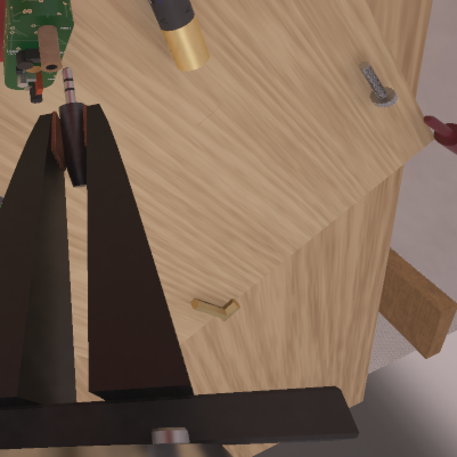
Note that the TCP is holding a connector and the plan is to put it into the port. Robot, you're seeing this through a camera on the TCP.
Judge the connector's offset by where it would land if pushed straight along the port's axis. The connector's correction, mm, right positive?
-5.1 mm
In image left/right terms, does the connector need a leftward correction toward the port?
Yes
